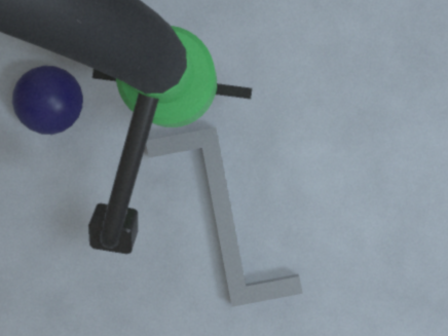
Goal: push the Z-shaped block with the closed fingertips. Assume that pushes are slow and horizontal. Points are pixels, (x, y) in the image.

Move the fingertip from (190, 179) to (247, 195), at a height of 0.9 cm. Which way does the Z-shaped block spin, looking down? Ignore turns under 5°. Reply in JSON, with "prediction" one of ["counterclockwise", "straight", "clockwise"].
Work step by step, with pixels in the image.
In the image, it goes mostly right.
The center of mass is at (224, 216).
The push's line passes above the center of mass.
Pushing right, above the center of mass, turns it clockwise.
Answer: {"prediction": "clockwise"}
